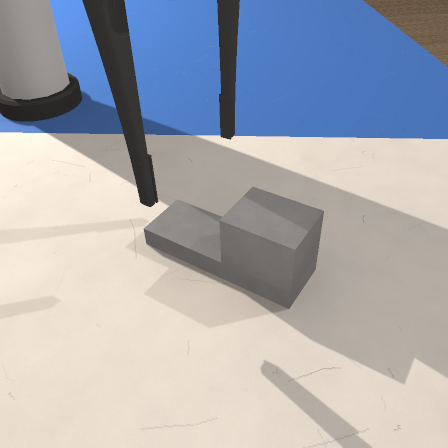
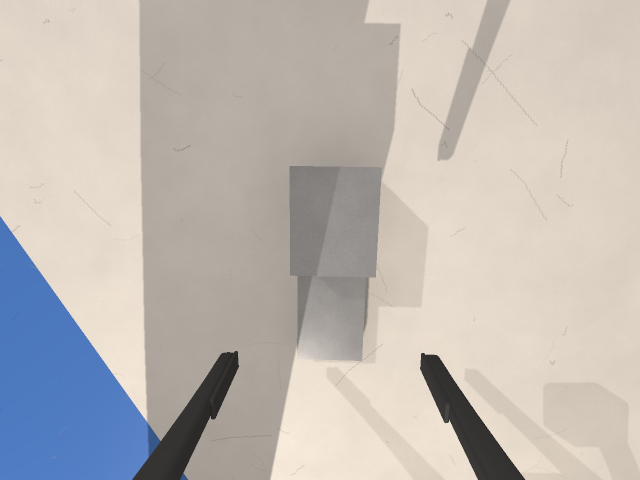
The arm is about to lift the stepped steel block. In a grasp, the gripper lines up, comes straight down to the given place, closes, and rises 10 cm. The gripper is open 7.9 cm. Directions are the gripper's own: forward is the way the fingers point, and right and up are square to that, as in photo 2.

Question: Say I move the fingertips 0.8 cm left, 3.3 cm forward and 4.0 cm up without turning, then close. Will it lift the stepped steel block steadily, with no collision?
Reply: Yes.
